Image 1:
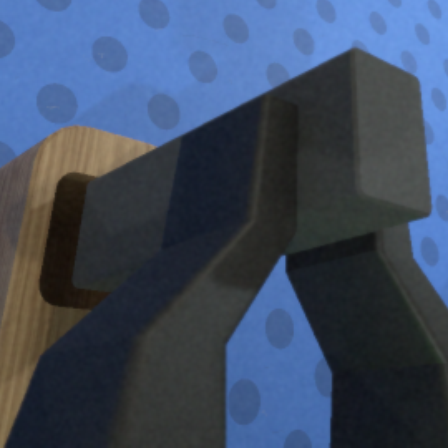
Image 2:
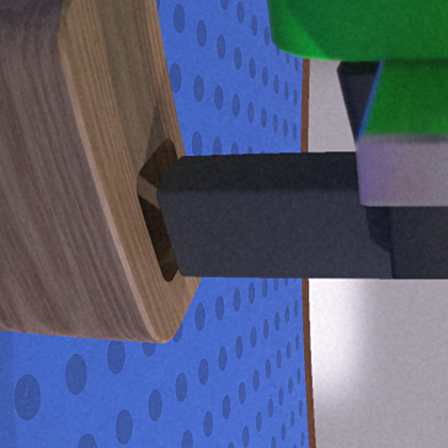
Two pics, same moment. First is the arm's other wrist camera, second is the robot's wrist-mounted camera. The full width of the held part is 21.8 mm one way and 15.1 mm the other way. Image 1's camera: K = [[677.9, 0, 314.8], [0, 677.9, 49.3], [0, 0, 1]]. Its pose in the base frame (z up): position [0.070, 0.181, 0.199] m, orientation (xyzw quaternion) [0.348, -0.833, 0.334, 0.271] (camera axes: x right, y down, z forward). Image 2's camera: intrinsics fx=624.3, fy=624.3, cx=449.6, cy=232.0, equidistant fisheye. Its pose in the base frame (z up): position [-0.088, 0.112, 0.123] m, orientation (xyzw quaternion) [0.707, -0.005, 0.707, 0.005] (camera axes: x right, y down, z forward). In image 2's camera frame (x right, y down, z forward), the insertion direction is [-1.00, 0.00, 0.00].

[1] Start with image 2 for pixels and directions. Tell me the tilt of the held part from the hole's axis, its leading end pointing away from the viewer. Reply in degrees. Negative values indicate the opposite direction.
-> 0

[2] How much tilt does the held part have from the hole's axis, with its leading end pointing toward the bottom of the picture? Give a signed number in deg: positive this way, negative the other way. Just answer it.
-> 0

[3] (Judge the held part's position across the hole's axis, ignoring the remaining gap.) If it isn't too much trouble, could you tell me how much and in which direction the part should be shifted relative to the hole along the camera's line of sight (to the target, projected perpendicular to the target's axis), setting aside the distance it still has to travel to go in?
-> 1.5 mm away from the camera
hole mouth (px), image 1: (95, 240)
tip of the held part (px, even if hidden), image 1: (112, 237)
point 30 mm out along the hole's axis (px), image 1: (173, 209)
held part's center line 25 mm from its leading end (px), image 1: (179, 212)
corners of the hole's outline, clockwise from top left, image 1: (59, 167), (145, 188), (130, 314), (34, 304)
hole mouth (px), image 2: (167, 210)
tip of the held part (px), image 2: (179, 216)
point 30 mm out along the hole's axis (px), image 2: (301, 208)
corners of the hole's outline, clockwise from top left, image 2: (171, 131), (196, 234), (167, 290), (132, 179)
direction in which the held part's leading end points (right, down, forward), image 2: [-1.00, 0.00, 0.00]
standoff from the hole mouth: 3.6 mm
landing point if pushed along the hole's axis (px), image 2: (164, 216)
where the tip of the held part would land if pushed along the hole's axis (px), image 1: (104, 241)

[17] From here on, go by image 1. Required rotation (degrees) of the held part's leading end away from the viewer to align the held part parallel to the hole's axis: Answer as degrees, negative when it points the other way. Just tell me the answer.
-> 0
